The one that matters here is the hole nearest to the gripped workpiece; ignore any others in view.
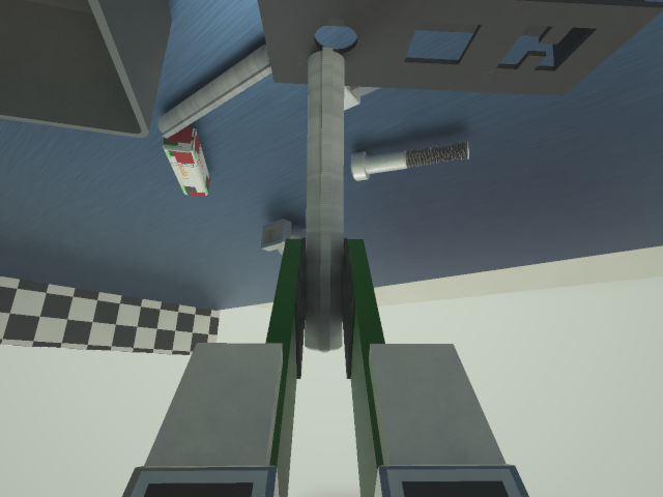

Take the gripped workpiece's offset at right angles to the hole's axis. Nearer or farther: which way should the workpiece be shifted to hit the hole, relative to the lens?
Nearer

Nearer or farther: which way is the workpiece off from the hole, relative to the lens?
Farther

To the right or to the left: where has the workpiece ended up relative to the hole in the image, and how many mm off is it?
To the left, 2.7 mm

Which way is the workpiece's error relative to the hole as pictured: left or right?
Left

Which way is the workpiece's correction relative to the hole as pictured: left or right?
Right

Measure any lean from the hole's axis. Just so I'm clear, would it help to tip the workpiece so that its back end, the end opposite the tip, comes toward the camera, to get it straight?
Yes

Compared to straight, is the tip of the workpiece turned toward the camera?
Yes
